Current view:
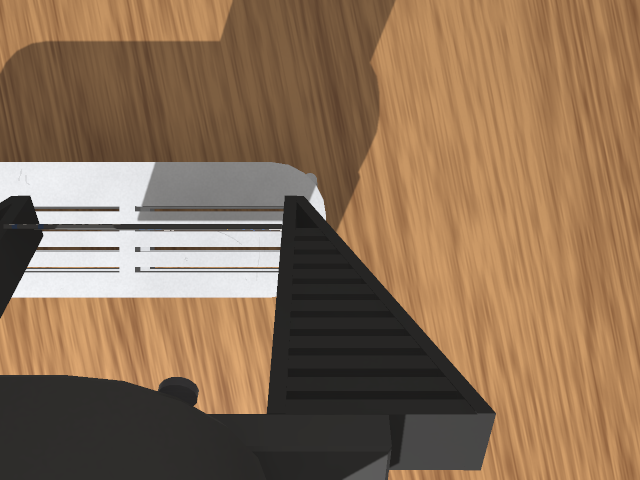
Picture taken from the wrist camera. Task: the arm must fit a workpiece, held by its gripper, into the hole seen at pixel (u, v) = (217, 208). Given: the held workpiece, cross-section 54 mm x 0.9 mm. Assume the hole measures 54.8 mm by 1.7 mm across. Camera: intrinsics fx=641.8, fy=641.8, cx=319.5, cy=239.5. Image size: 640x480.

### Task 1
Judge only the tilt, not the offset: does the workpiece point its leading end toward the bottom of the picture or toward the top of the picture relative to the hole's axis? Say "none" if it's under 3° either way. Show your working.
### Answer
Leading end at [214, 229]
50 mm back along its center line: [182, 228]
If it were straight, that would be at [182, 228]
The difference has a component of 0.0 px toward the bottom of the picture
At about 4.0 px/mm, that's 0.0 / 4.0 = 0.0 mm
Its back end leans asin(0.0 / 50) = 0° that way
Answer: none
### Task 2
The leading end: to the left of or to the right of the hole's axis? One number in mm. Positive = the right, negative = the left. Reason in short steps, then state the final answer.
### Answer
Leading end at [214, 229], hole at [217, 208]
Gap along the axis ≈ 2.1 mm
Pushed straight in, it lands at [215, 229]
Its miss has a component of 1.7 px to the left
Scale that way ≈ 3.02 px/mm
Offset = 1.7 / 3.02 = 0.6 mm
Answer: -0.6
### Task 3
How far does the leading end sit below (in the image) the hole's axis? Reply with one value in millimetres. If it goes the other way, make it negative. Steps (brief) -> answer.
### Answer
Leading end at [214, 229], hole at [217, 208]
Gap along the axis ≈ 2.1 mm
Pushed straight in, it lands at [215, 229]
Its miss has a component of 20.7 px toward the bottom of the picture
Scale that way ≈ 3.02 px/mm
Offset = 20.7 / 3.02 = 6.9 mm
Answer: 6.9
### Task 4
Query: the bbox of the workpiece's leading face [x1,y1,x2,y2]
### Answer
[136, 227, 292, 230]
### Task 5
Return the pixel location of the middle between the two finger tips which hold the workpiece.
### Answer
[161, 216]
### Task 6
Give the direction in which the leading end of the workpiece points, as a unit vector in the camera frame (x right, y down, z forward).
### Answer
[0.00, -0.01, 1.00]
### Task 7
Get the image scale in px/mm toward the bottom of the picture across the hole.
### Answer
3.0
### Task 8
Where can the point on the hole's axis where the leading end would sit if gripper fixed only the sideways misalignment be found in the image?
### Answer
[216, 208]
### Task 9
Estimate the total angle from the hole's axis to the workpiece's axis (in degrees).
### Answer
0°
